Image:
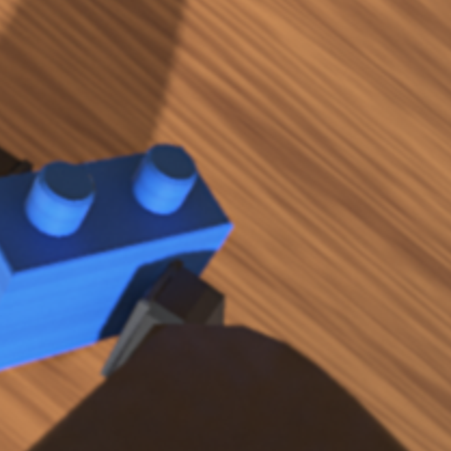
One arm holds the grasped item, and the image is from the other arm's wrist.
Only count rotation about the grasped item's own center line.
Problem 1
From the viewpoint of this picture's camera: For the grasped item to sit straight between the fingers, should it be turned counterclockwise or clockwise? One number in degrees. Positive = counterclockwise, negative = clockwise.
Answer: 31
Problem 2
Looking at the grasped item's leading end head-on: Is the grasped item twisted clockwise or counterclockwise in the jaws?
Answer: Clockwise
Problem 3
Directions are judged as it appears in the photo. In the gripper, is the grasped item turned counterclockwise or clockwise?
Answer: Clockwise
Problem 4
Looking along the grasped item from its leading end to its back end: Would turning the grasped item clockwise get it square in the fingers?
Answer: No
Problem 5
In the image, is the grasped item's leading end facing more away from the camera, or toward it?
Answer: Toward
